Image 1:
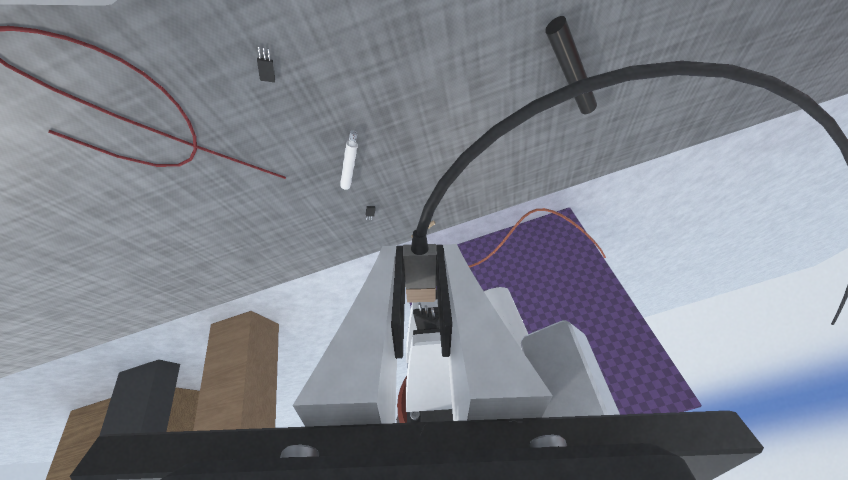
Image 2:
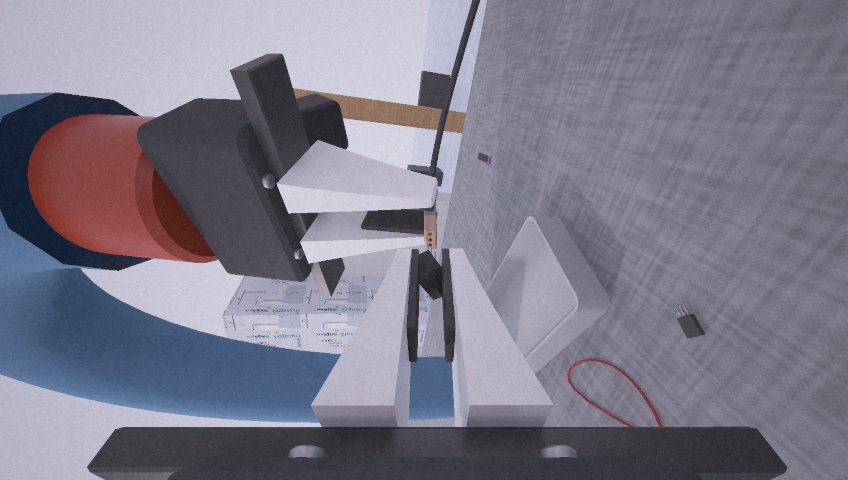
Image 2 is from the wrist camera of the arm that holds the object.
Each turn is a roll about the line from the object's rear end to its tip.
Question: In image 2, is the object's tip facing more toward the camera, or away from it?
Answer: away
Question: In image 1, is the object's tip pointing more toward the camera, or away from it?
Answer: toward
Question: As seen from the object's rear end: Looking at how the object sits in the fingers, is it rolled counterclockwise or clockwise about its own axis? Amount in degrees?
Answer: counterclockwise, 30 degrees
